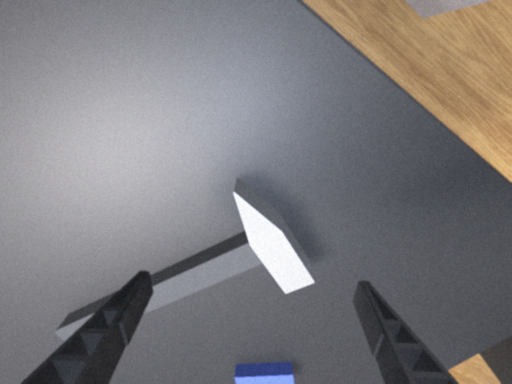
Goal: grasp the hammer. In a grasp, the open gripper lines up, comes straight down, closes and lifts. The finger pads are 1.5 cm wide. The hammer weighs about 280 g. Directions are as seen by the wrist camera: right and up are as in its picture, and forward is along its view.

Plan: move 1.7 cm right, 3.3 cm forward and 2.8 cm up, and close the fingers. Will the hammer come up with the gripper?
Yes.

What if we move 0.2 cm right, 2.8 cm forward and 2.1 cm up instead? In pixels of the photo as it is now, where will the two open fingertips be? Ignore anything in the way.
[174, 231] and [341, 239]

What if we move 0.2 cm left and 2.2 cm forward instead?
[162, 268] and [337, 276]

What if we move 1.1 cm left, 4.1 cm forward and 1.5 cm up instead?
[160, 238] and [314, 245]

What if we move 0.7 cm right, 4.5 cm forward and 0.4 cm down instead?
[189, 264] and [339, 271]

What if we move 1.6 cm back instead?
[137, 294] and [369, 304]

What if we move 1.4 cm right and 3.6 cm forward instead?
[196, 262] and [355, 269]

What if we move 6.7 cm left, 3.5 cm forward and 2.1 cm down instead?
[68, 296] and [228, 303]

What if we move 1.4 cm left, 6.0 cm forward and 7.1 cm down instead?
[165, 349] and [304, 356]
